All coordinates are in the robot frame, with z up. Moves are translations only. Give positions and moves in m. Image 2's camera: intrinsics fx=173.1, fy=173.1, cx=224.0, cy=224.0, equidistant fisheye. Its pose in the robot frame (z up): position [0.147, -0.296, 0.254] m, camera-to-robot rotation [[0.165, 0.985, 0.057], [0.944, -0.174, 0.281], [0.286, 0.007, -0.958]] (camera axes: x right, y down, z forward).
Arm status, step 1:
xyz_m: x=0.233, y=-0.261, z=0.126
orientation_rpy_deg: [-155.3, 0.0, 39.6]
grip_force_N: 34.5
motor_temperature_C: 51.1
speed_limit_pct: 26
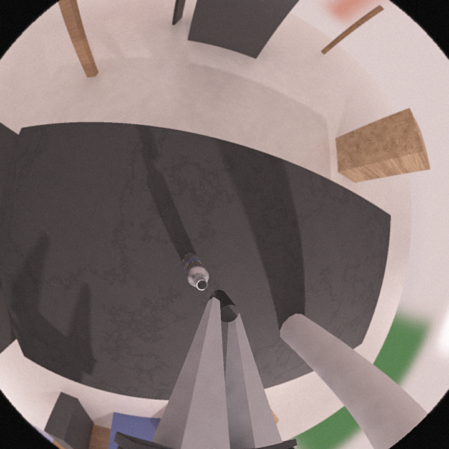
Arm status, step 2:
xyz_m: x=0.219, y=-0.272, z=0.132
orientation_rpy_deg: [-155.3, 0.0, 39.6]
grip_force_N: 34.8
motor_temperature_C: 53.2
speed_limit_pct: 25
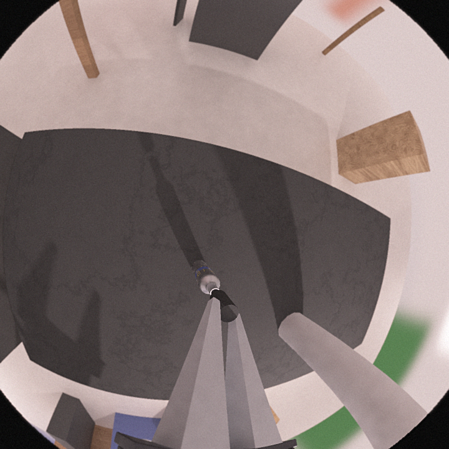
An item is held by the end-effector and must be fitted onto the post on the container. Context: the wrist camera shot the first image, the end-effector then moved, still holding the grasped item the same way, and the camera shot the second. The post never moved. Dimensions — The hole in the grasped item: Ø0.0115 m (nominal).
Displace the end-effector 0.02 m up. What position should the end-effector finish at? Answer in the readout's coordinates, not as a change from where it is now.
x=0.219, y=-0.272, z=0.152

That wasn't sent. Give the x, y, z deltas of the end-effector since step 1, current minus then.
x=-0.014, y=-0.011, z=0.006

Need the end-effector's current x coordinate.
0.219
